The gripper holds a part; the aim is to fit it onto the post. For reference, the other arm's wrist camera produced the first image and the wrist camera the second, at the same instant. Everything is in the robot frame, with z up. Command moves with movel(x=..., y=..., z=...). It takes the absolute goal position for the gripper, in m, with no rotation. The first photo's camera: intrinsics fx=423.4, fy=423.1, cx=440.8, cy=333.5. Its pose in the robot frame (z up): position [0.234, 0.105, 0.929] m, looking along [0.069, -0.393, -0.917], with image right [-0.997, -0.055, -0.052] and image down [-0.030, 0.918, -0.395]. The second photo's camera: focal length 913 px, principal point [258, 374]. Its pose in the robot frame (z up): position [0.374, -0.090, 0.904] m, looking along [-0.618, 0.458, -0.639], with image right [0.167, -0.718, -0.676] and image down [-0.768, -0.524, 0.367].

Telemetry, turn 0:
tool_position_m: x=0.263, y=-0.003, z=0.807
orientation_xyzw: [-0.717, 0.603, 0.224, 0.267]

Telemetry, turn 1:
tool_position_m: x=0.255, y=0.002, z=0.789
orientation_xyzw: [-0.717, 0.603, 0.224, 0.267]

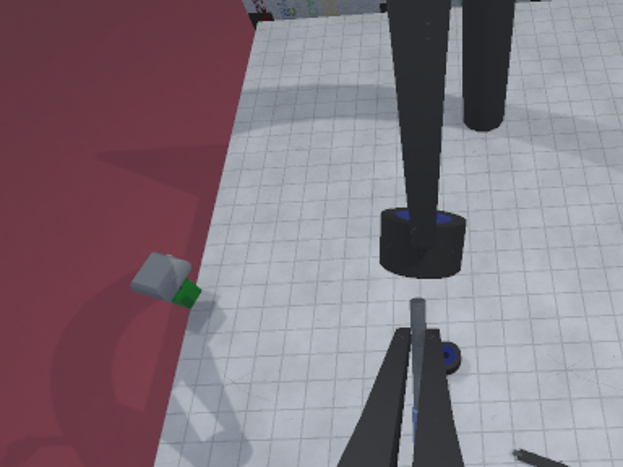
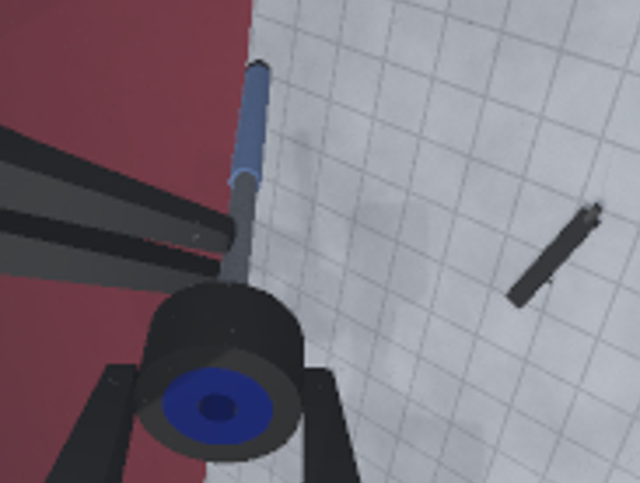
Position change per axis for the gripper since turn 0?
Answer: x=-0.008, y=0.005, z=-0.018
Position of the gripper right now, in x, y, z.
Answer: x=0.255, y=0.002, z=0.789
